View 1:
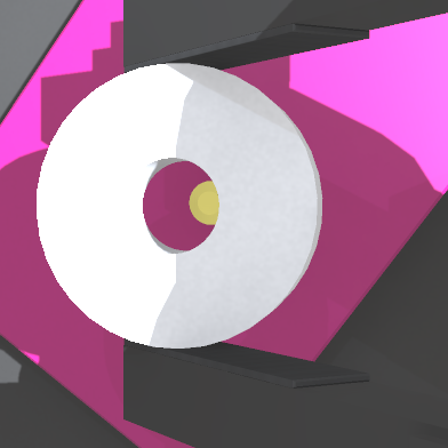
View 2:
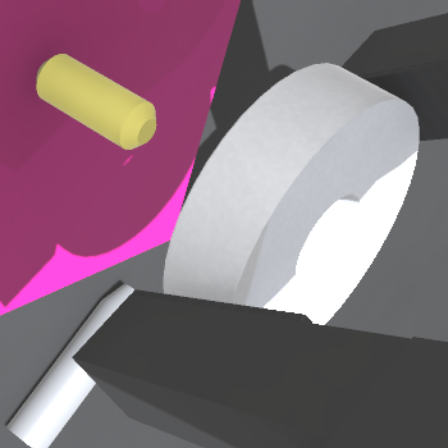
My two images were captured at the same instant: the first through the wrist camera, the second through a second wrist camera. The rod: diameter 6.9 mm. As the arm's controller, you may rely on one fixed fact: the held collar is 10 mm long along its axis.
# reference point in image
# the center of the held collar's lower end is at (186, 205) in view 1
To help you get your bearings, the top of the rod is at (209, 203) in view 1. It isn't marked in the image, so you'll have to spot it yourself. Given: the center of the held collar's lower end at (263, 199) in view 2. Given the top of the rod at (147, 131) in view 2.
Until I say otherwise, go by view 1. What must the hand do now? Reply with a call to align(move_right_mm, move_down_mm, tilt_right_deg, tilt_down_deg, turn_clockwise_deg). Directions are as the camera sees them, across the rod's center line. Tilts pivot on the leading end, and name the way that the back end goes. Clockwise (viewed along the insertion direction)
align(-0.1, 0.0, 0, 1, 0)
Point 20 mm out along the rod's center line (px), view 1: (184, 205)
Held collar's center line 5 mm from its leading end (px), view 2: (295, 220)
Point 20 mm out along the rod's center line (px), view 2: (270, 204)
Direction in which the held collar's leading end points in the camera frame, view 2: [-0.74, -0.49, 0.46]
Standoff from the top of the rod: 19.0 mm
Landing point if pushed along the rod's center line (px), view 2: (147, 131)
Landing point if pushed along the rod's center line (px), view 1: (209, 203)
